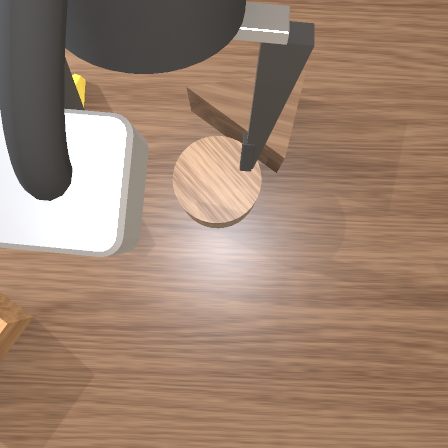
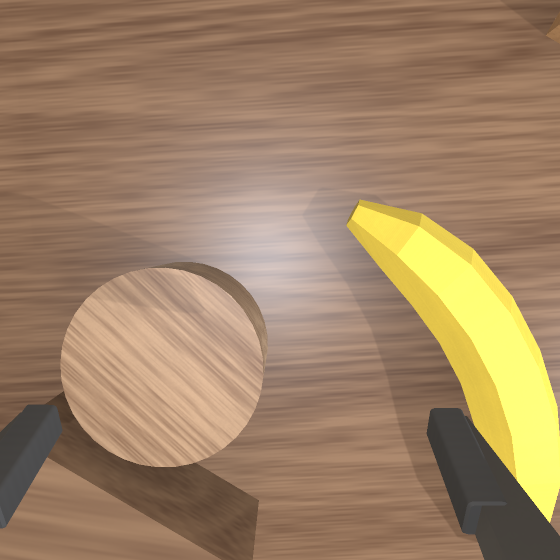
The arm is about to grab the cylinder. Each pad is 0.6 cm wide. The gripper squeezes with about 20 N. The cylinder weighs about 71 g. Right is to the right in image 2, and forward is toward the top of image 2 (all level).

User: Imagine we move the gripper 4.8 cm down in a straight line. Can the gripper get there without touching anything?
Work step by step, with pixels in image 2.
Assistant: Path of the gripper's tip: (243, 419) to (256, 366)
Height above the table: 7.5 cm to 2.6 cm
After 3.7 cm, a finger hits the cylinder at (95, 384).
Answer: No
